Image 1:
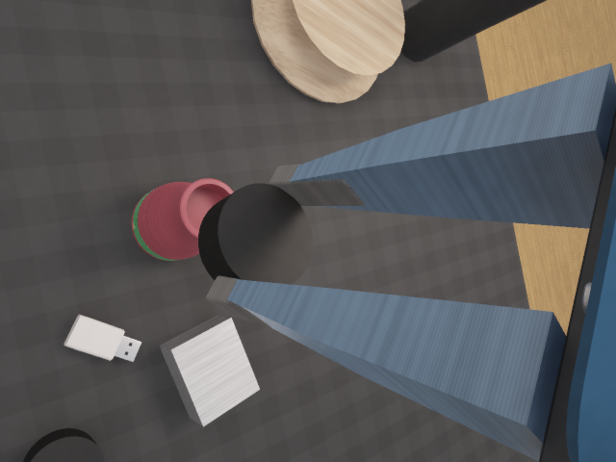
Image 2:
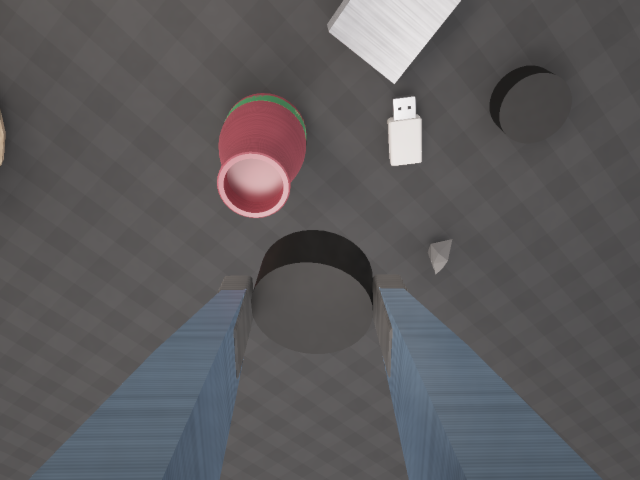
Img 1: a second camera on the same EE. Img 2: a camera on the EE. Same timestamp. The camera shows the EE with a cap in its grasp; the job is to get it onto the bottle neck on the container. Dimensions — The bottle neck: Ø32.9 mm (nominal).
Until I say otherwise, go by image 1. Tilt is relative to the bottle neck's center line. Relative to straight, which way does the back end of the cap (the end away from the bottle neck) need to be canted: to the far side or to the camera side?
Camera side
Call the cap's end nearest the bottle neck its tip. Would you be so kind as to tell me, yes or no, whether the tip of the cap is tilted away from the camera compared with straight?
No
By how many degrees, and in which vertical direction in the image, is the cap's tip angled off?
5.8° down
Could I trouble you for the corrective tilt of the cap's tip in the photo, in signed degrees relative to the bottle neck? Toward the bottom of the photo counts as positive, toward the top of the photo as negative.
-5.8°
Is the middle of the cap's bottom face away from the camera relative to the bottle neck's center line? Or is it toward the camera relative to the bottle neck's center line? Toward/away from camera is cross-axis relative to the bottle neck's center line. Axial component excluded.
Toward
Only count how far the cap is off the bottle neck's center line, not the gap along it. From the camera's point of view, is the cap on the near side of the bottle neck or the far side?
The near side.
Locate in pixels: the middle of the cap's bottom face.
(245, 244)
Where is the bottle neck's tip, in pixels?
(211, 209)
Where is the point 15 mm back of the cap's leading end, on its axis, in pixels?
(265, 236)
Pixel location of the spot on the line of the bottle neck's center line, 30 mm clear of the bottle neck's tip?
(237, 200)
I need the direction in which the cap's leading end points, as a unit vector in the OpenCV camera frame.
[-0.57, 0.21, 0.80]
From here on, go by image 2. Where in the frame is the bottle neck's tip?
(253, 186)
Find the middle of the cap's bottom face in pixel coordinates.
(316, 276)
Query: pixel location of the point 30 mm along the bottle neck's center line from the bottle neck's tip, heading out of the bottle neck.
(246, 219)
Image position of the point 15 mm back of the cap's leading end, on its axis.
(312, 306)
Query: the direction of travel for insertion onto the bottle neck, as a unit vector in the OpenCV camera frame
[-0.02, -0.53, 0.85]
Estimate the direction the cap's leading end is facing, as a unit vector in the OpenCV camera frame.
[0.09, -0.56, 0.82]
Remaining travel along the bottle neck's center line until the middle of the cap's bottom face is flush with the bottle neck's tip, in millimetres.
67.5 mm
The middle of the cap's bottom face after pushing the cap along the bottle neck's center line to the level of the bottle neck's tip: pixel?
(314, 187)
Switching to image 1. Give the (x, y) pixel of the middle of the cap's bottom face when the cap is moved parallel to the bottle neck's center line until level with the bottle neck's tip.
(183, 254)
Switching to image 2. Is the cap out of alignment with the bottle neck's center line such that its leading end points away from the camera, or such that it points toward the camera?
Toward
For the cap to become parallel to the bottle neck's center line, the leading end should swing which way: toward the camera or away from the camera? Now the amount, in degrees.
Away, 3.2°
